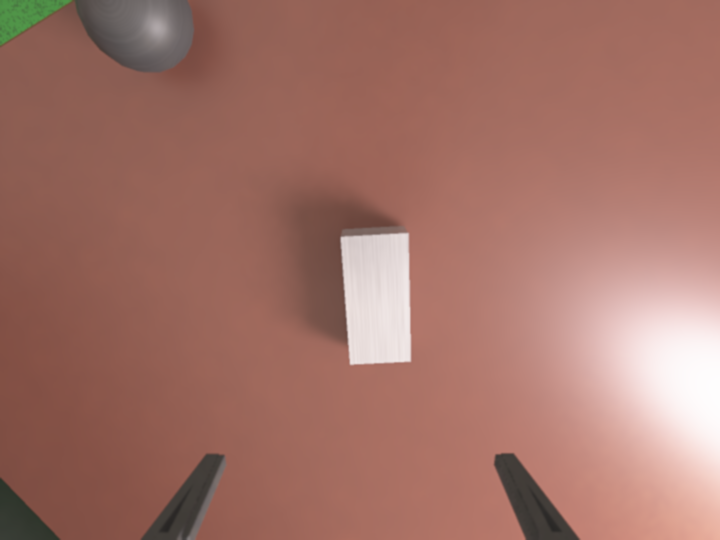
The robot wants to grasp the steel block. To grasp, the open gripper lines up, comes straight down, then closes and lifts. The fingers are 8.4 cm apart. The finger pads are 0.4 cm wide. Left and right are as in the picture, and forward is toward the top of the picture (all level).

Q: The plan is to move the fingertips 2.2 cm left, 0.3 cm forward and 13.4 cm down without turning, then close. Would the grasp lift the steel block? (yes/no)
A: no

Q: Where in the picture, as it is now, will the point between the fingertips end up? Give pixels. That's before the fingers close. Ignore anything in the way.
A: (326, 294)

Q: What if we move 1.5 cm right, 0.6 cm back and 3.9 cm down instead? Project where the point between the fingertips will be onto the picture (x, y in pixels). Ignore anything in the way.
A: (394, 396)

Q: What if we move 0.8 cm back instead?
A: (360, 477)

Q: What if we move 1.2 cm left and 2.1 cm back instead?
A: (323, 510)

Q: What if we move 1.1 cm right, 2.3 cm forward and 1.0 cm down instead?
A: (394, 377)

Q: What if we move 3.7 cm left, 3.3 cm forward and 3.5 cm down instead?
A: (262, 316)

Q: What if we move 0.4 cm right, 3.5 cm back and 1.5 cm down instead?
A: (371, 503)

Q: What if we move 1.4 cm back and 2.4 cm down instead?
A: (359, 438)
